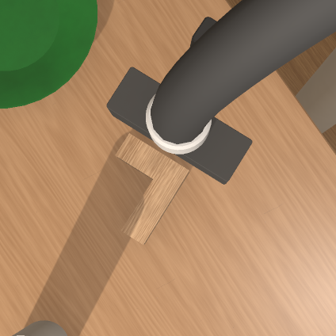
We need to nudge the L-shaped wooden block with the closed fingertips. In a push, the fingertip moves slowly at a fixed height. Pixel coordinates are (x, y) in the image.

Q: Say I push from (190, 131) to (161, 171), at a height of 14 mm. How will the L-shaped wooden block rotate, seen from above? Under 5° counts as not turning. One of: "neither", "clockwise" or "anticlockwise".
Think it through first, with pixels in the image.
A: In the image, it goes mostly down.
The center of mass is at (151, 186).
The push's line passes through the center of mass.
Pushing down, through the center of mass, slides it with almost no turn.
Answer: neither
